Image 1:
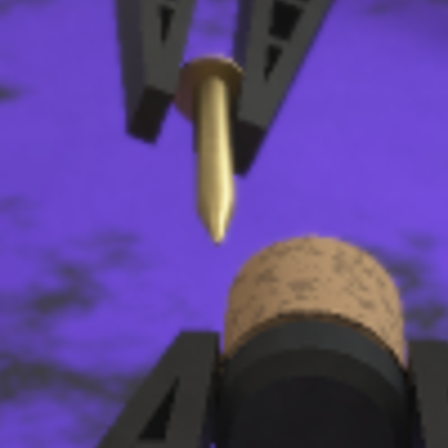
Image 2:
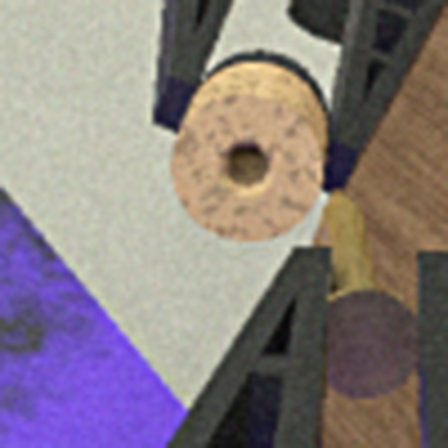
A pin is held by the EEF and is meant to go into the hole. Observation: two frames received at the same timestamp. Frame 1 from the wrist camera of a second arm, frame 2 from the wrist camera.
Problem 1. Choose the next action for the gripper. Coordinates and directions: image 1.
Tilt the pin's back end 6° to the right, pivoting on its tip. Move the pin 12.7 mm to the right and 3.8 mm further from the camera. Then guide it straight in.
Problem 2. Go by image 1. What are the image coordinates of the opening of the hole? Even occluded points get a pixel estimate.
(313, 313)
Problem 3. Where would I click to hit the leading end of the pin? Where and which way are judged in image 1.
(217, 244)
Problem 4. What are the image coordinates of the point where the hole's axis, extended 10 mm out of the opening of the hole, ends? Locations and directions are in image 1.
(313, 268)
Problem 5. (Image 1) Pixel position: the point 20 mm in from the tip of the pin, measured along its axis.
(213, 162)
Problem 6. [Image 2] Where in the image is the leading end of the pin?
(336, 193)
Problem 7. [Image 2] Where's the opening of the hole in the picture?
(246, 168)
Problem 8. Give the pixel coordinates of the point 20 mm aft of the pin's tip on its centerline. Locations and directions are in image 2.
(348, 256)
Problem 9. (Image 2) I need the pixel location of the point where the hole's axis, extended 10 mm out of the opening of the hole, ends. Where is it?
(239, 195)
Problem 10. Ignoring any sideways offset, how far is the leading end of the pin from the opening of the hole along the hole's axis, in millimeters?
7.7 mm
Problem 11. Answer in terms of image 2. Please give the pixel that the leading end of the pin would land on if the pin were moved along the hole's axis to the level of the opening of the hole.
(338, 172)
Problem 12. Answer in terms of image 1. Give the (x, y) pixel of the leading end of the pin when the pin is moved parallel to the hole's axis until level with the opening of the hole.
(212, 278)
